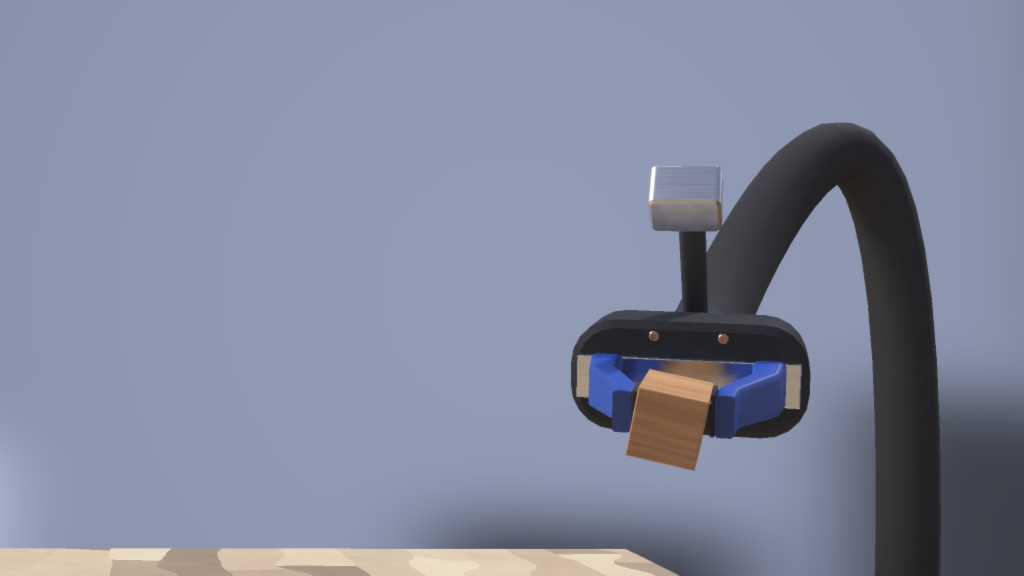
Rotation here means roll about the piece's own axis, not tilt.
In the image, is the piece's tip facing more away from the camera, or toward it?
toward
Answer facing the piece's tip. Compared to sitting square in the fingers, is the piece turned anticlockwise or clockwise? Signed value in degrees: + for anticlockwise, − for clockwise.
-10
